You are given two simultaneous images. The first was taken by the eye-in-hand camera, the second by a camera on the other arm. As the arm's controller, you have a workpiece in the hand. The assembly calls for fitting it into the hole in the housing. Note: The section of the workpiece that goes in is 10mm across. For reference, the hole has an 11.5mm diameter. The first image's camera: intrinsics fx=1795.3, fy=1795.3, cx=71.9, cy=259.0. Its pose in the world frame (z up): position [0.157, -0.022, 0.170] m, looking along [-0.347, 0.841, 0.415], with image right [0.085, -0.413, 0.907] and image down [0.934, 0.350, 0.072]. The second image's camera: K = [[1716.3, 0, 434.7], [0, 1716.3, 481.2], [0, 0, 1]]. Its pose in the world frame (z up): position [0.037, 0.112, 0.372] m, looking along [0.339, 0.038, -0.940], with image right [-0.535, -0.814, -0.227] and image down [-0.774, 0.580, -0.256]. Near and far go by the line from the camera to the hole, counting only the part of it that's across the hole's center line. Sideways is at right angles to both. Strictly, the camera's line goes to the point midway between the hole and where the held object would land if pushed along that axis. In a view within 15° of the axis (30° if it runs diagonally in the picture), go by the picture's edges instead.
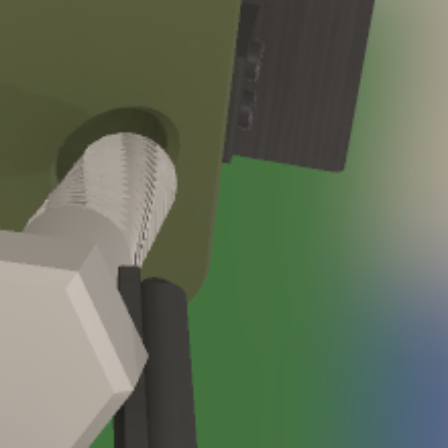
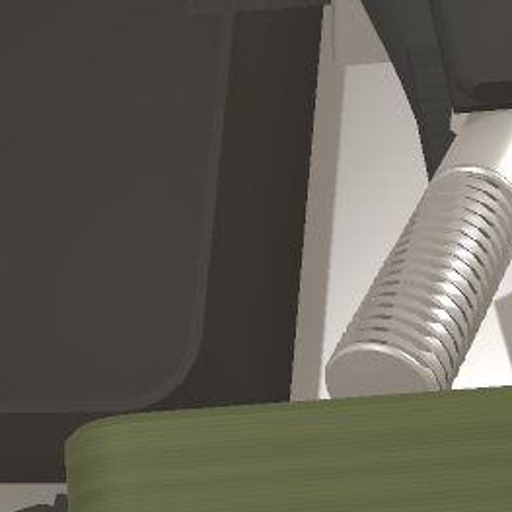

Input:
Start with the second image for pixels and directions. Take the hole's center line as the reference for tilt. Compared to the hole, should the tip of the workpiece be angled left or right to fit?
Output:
Right.
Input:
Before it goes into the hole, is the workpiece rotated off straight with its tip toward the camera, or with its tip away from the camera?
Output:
It's rotated with its tip toward the camera.
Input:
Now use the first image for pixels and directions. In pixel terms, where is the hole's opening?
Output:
(115, 161)
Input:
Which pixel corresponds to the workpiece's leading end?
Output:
(126, 181)
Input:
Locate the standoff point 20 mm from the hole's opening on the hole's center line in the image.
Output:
(195, 302)
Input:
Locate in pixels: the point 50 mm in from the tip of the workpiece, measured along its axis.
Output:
(8, 363)
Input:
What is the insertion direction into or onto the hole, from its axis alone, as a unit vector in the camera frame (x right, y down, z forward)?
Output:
[-0.34, -0.66, 0.67]
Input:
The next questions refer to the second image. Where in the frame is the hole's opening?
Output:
(382, 431)
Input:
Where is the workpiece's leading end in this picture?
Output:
(380, 394)
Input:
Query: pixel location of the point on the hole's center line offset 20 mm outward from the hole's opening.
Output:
(359, 196)
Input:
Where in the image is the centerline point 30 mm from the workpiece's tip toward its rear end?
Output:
(486, 189)
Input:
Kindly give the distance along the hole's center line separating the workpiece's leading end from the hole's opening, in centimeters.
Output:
0.3 cm
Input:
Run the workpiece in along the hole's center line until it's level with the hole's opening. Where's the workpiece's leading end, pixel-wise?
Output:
(383, 430)
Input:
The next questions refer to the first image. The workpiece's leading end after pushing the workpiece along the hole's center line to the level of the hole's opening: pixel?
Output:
(115, 161)
